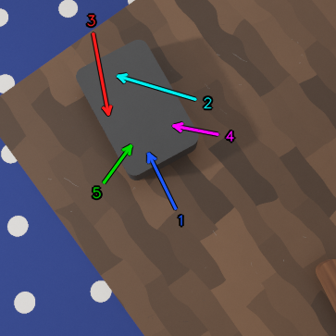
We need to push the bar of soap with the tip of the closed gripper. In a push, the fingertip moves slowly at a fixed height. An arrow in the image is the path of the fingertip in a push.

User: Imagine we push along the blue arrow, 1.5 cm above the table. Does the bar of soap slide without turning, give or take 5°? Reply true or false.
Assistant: true
